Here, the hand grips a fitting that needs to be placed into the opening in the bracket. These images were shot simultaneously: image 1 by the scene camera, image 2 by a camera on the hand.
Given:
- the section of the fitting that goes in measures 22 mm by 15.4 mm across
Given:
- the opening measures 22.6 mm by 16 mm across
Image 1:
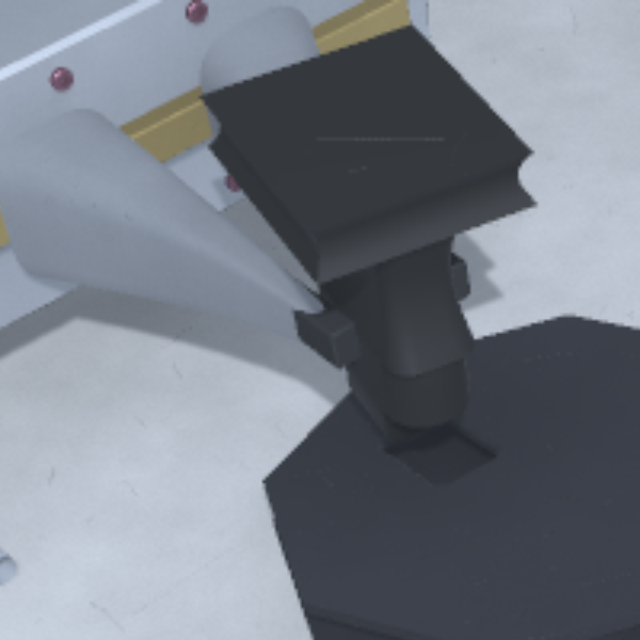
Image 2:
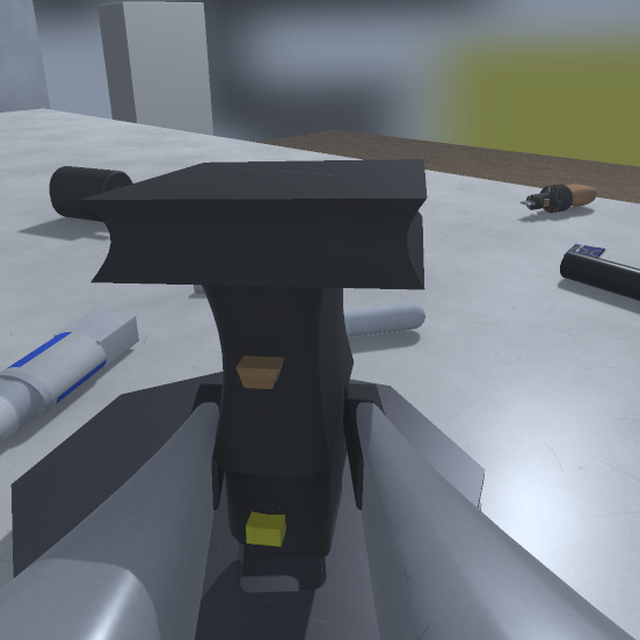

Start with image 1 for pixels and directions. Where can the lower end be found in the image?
(402, 401)
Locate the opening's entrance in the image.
(438, 446)
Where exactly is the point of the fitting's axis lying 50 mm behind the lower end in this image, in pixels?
(372, 195)
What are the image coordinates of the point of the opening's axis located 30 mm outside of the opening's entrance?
(414, 322)
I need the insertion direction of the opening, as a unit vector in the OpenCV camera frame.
[0.13, 0.73, 0.67]
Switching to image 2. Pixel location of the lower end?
(297, 519)
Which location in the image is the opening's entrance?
(281, 544)
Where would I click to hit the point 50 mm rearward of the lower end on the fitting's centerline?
(288, 269)
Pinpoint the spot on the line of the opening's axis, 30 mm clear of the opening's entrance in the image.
(275, 420)
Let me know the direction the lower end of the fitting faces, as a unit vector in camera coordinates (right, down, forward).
[0.03, 0.96, 0.28]
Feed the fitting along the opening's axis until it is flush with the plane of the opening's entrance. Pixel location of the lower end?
(298, 562)
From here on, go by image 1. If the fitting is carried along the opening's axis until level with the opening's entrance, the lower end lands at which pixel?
(411, 444)
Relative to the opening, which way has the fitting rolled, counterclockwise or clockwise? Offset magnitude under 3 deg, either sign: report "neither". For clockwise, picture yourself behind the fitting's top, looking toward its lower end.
Clockwise
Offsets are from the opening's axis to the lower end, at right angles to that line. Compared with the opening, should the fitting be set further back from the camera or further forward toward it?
Further forward
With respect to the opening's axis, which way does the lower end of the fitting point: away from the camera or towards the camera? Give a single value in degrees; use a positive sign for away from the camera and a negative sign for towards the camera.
5
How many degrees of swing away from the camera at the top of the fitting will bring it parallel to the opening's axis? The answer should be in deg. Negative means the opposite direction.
5
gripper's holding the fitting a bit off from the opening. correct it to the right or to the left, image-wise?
to the right
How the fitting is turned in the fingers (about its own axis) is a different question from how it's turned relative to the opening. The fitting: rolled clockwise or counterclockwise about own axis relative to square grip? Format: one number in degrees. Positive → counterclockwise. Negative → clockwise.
-11
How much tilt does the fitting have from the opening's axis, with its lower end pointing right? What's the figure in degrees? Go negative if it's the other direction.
-3
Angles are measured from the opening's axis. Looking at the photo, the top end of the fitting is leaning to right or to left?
right
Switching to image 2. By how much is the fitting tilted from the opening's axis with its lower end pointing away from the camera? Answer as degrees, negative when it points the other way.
-6
